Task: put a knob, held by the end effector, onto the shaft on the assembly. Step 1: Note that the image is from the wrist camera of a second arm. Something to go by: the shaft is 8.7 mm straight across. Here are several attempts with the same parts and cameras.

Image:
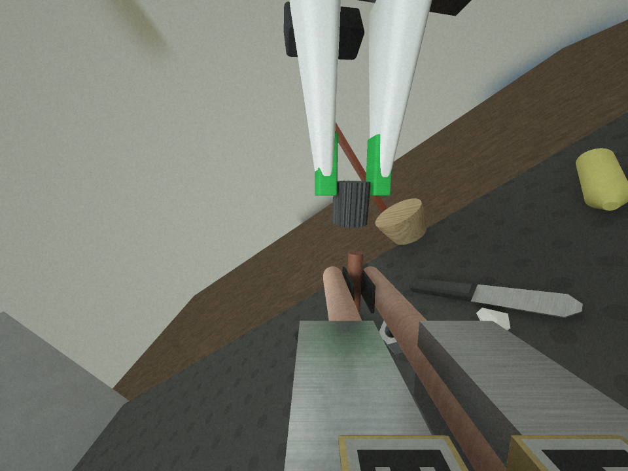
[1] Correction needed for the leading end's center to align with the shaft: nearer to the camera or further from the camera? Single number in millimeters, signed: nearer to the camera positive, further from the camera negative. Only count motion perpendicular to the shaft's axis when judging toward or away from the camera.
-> -1.4
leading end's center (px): [349, 223]
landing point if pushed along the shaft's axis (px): [348, 253]
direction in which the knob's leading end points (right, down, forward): [-0.01, 0.96, 0.29]

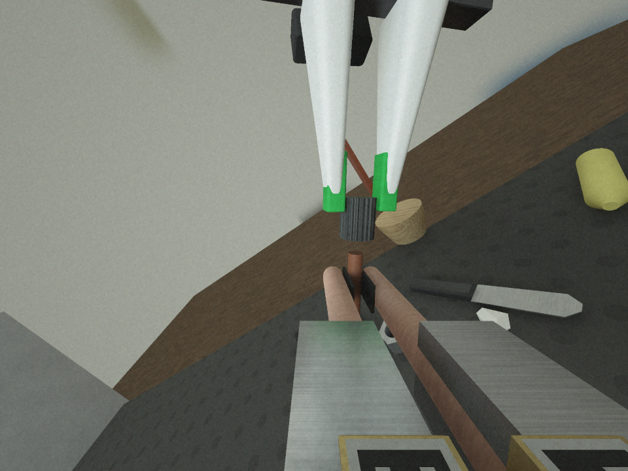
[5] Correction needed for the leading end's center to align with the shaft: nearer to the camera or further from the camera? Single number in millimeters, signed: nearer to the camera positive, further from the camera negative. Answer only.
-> 0.0
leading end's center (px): [356, 237]
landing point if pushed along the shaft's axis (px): [355, 252]
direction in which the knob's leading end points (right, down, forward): [-0.01, 0.98, 0.20]

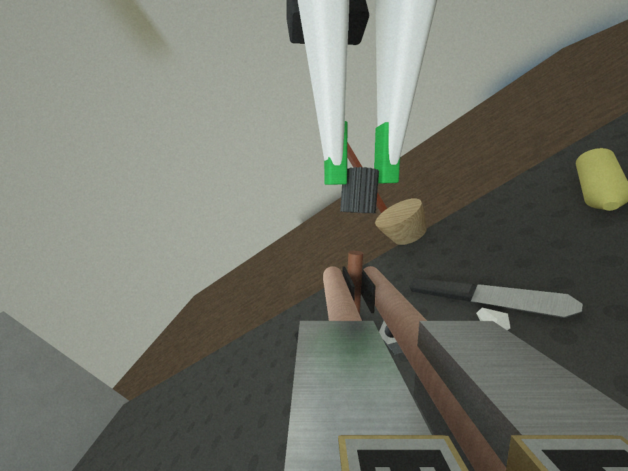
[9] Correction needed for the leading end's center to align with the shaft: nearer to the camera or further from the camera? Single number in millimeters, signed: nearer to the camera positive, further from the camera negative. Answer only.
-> 0.0
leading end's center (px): [357, 212]
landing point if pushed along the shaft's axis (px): [355, 252]
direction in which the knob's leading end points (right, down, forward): [-0.06, 1.00, 0.08]

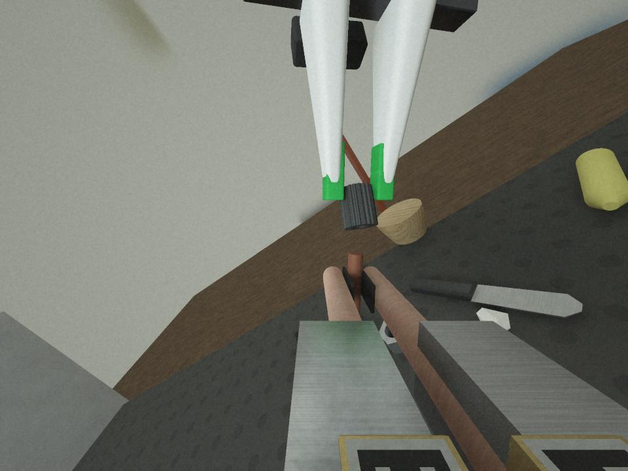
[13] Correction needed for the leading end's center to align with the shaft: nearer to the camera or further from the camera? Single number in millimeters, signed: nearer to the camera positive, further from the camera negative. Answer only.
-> +0.8
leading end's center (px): [360, 227]
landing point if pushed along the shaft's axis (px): [359, 252]
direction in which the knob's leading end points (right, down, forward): [0.12, 0.98, -0.14]
